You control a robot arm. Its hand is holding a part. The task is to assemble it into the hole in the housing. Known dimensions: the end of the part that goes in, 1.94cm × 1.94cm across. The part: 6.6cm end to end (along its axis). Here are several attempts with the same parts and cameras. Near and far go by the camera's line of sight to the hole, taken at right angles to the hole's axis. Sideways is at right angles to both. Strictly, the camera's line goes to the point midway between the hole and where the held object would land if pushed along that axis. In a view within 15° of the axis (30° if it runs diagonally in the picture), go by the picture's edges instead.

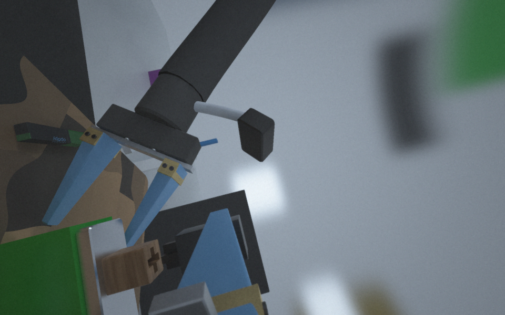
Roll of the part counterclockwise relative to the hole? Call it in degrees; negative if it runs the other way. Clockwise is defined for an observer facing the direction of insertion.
0
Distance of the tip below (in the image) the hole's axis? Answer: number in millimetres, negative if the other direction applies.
0.0
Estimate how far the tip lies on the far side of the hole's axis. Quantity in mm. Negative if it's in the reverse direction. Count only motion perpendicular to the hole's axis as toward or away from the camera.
-0.1
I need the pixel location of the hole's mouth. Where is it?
[153, 259]
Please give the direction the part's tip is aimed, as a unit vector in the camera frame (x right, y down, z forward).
[-0.97, 0.24, -0.07]

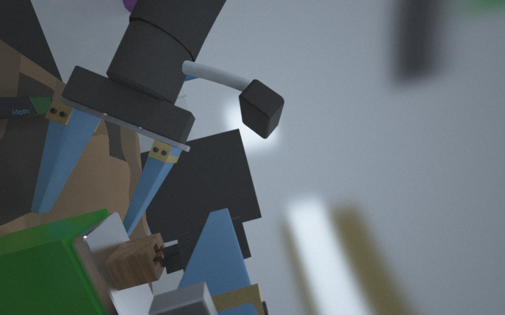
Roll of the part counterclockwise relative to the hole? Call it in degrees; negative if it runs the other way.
-25
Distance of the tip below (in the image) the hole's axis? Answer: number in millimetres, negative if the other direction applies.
5.3
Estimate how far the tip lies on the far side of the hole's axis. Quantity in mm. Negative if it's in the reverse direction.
-3.3
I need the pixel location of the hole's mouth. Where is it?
[158, 255]
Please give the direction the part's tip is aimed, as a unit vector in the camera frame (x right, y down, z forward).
[-0.95, 0.24, -0.19]

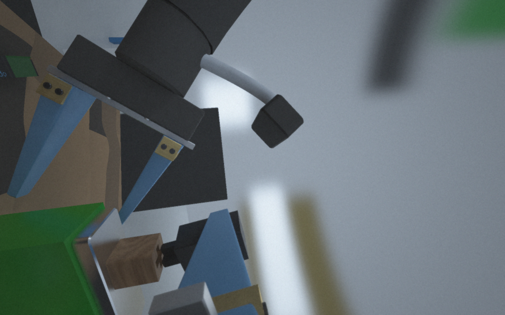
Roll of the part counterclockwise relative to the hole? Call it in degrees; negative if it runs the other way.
5
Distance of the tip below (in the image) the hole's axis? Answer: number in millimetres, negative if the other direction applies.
0.0
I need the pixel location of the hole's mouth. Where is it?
[159, 256]
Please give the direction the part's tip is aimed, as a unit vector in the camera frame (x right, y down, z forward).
[-0.97, 0.24, -0.07]

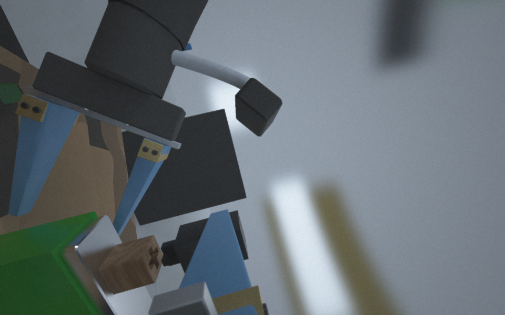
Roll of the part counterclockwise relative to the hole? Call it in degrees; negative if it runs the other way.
0
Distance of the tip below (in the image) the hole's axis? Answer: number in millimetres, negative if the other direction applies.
0.0
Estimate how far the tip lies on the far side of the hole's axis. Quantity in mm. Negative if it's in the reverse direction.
0.0
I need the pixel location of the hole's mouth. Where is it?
[154, 257]
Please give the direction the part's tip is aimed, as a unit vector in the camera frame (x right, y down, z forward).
[-0.97, 0.24, -0.07]

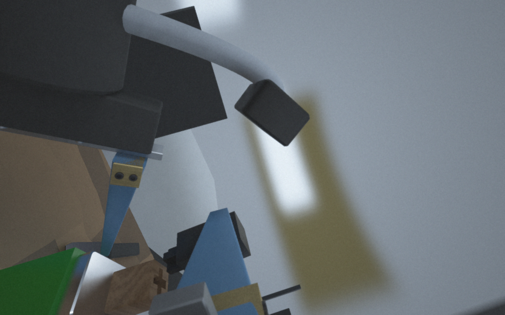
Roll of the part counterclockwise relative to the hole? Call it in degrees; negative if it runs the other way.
-5
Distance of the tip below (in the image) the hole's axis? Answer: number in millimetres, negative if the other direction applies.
-12.4
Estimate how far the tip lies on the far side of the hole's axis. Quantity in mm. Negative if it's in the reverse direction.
5.2
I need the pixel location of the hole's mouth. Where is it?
[160, 281]
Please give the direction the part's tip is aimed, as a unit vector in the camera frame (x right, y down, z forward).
[-0.94, 0.35, -0.03]

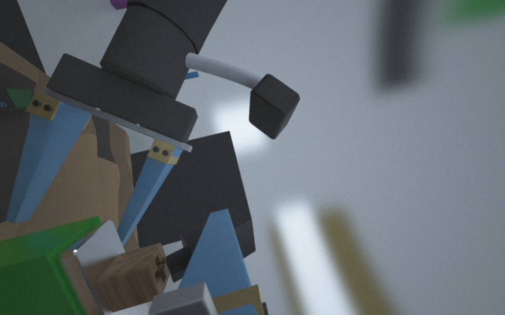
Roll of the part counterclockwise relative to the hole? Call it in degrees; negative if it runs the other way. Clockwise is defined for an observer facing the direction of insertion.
7
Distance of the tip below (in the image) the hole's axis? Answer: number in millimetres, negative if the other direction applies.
2.3
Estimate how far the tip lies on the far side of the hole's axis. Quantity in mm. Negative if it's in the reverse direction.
-2.1
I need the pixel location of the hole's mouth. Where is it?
[160, 268]
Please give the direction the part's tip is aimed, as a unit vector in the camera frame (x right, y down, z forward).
[-0.80, 0.25, -0.54]

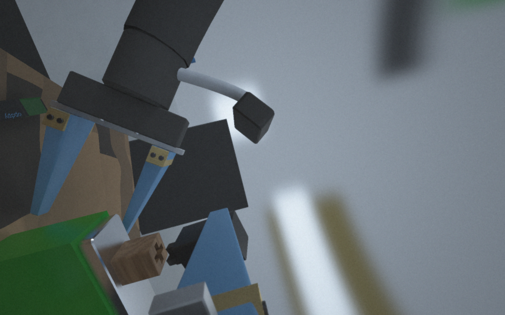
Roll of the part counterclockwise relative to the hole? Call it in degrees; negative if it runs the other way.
3
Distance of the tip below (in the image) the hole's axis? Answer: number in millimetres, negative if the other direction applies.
4.3
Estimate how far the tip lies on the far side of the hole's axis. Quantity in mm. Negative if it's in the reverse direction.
-3.7
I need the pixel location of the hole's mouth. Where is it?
[159, 252]
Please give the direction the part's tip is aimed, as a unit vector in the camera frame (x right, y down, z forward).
[-0.92, 0.34, 0.17]

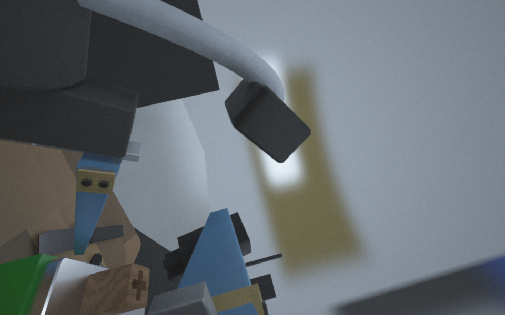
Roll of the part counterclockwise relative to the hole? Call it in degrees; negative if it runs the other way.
-2
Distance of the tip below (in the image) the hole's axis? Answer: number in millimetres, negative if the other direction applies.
-6.6
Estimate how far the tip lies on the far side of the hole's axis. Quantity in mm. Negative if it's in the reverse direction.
2.1
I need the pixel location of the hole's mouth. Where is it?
[139, 285]
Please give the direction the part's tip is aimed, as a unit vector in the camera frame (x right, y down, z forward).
[-0.91, 0.33, -0.25]
